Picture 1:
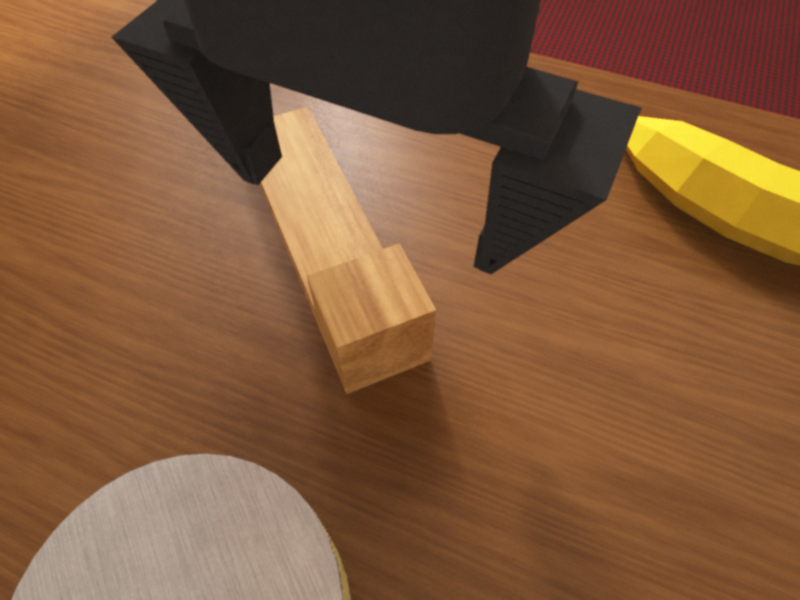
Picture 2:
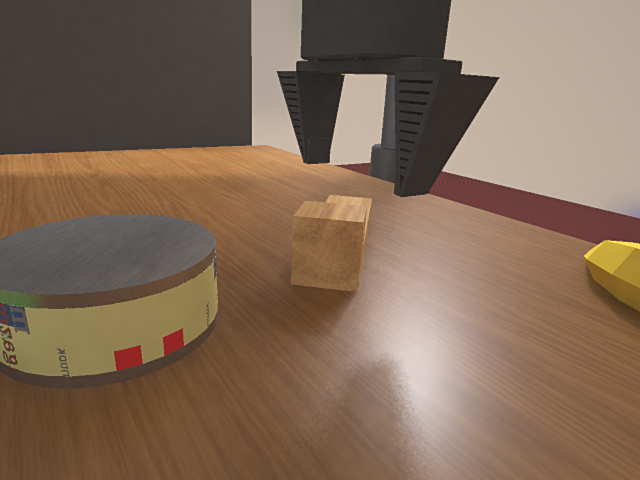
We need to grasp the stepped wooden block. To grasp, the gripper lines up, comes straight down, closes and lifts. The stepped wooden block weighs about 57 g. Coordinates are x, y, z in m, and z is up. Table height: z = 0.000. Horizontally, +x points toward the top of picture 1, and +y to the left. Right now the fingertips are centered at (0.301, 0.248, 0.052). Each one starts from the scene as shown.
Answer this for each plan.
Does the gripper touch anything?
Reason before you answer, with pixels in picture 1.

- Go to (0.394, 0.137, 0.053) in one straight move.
Path of the gripper's tip: (371, 208) to (639, 39)
Height above the table: 0.052 m to 0.053 m
Nothing is in the way.
Answer: No

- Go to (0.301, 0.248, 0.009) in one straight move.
Path of the gripper's tip: (371, 208) to (376, 280)
Height above the table: 0.052 m to 0.009 m
After 0.039 m, a finger hits the stepped wooden block at (286, 242).
Answer: Yes
